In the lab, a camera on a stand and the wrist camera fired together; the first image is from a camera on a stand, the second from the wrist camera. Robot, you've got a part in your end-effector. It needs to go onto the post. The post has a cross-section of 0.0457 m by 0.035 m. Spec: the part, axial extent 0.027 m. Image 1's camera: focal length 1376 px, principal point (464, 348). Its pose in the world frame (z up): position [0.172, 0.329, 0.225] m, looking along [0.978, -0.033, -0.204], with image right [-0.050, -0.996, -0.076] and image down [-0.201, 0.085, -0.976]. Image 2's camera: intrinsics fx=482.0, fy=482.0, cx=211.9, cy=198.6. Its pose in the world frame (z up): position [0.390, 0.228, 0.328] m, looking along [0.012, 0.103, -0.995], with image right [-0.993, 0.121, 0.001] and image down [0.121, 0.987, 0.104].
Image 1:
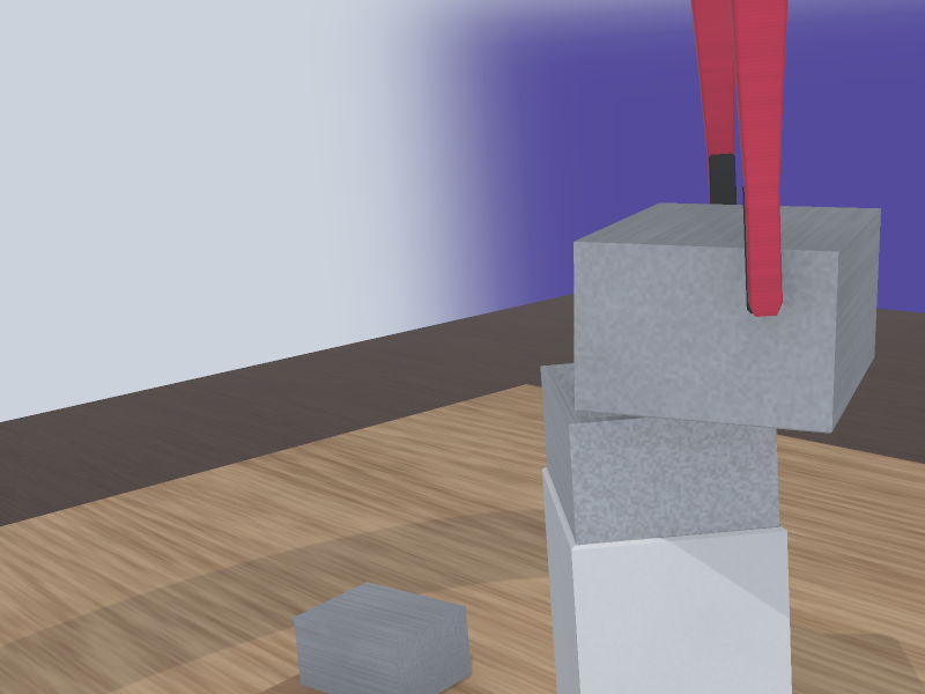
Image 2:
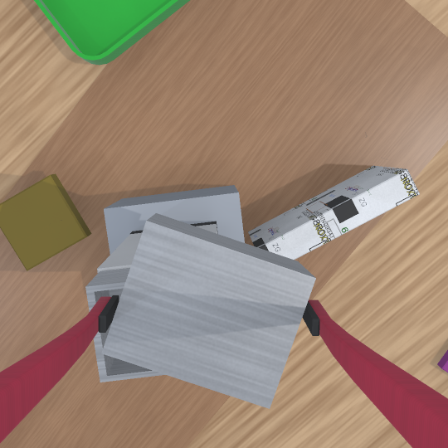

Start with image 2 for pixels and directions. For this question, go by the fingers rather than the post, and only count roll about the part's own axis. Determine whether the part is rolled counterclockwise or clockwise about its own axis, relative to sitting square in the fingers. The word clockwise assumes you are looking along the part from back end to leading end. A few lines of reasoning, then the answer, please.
Across its leading end, its midline runs from (137, 268) to (278, 316)
Square in the fingers, that would run from (133, 291) to (282, 293)
So it's rolled about 18° clockwise
Answer: clockwise
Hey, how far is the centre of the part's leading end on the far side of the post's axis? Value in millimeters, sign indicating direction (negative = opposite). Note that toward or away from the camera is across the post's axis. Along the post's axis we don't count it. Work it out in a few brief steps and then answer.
Image 2: leading end at (208, 292), post at (157, 327)
Image 1: leading end at (734, 383), post at (647, 384)
Let g be the gap along the axis, d the offset away from image 2's camera, and s the offset to the right in image 2
s ≈ 15.1 mm
In image 2 it looks -15.7 mm out along the axis: 0.37 g + 0.92 d - 0.11 s = -15.7
In image 1 it looks -0.5 mm out along the axis: 0.97 g + 0.03 d - 0.24 s = -0.5
Solving: g = 3.7 mm, d = -16.8 mm
Answer: -16.8
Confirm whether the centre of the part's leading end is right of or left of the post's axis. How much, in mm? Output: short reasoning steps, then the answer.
Leading end at (208, 292), post at (157, 327)
Gap along the axis ≈ 3.7 mm
Pushed straight on, it lands at (208, 289)
Its miss has a component of 43.1 px right
Scale that way ≈ 2.86 px/mm
Offset = 43.1 / 2.86 = 15.1 mm
Answer: right, 15.1 mm
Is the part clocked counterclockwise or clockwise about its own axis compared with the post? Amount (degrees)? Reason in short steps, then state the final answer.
Across its leading end, its midline runs from (137, 268) to (278, 316)
Matched to the post, that would run from (134, 301) to (282, 283)
So it's rolled about 26° clockwise
Answer: clockwise, 26 degrees
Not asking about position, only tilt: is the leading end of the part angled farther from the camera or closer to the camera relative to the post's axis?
farther
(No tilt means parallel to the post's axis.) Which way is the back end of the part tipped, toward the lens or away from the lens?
Toward the lens
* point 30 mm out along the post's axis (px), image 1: (639, 222)
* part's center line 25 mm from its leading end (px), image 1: (737, 237)
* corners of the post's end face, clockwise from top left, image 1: (540, 366), (713, 351), (775, 406), (568, 424)
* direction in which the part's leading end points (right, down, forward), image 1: [0.02, 0.97, 0.22]
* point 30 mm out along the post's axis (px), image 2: (145, 365)
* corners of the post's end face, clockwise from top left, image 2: (85, 286), (216, 271), (228, 367), (100, 382)
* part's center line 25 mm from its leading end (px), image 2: (208, 313)
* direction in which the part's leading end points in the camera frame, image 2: [-0.01, -0.05, 1.00]
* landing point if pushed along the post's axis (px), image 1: (734, 404)
